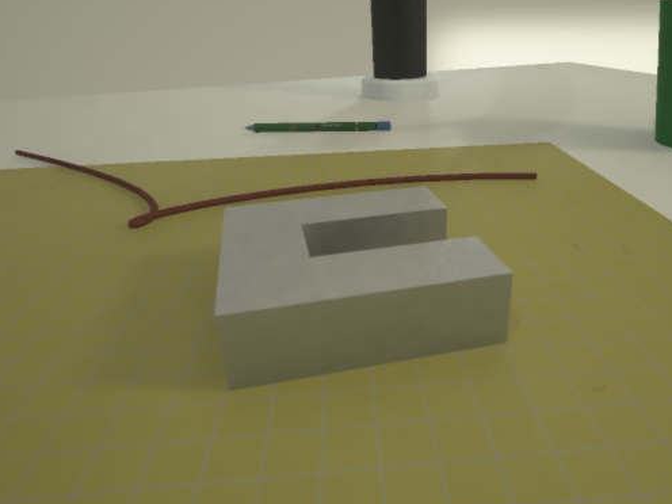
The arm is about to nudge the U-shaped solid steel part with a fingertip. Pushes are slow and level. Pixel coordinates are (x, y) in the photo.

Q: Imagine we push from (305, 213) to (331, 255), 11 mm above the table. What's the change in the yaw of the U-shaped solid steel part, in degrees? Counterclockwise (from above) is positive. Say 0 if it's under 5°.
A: 0

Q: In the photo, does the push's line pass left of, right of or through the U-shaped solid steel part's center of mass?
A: Through it

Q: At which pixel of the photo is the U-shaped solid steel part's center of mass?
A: (336, 268)

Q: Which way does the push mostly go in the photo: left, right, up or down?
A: down
